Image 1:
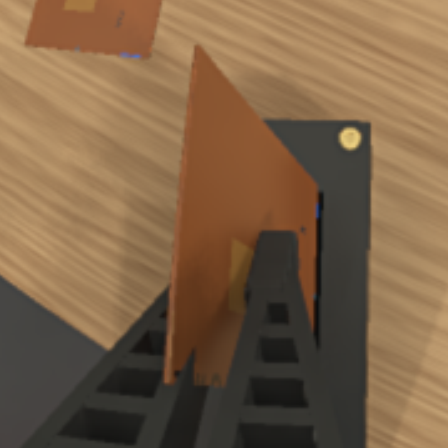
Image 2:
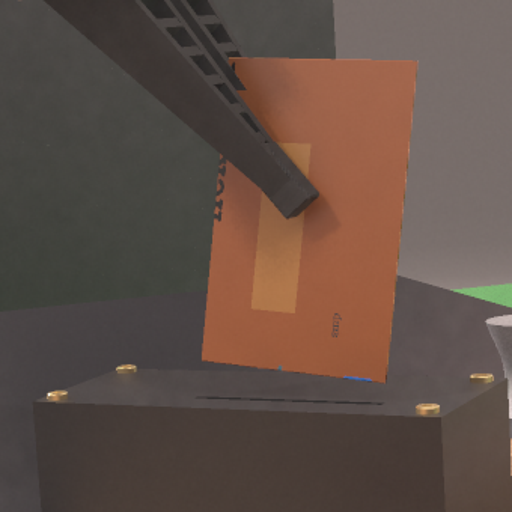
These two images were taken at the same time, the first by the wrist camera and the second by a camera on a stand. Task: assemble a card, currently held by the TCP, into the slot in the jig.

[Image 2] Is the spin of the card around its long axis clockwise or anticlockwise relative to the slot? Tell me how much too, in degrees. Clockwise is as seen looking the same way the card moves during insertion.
1 degree anticlockwise
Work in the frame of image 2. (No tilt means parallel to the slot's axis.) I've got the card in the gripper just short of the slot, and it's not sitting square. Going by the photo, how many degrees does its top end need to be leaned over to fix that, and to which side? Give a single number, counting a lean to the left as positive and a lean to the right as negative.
9°
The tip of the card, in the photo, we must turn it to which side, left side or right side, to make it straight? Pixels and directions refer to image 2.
right
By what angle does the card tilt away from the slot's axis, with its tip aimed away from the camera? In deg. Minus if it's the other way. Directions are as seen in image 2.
-6
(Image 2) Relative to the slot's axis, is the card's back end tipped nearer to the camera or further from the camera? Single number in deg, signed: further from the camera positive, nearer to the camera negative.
+6
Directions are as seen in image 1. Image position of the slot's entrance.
[315, 292]
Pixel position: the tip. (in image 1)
[313, 284]
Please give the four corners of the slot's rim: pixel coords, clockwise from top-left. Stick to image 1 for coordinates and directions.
[314, 191], [323, 192], [318, 393], [308, 393]
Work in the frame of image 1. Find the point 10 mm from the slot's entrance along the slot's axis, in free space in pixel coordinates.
[312, 291]
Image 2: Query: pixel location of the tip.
[291, 371]
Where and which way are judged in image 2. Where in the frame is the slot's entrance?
[286, 400]
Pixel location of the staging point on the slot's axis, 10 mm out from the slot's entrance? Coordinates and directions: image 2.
[284, 365]
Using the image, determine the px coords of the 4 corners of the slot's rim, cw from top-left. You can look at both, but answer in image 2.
[194, 398], [198, 396], [385, 402], [381, 404]
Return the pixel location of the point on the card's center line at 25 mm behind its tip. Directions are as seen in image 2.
[299, 281]
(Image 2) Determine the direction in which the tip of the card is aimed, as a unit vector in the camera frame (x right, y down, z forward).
[-0.07, 0.99, 0.09]
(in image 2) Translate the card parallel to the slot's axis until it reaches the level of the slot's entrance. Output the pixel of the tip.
[292, 400]
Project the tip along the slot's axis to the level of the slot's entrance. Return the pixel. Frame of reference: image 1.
[315, 285]
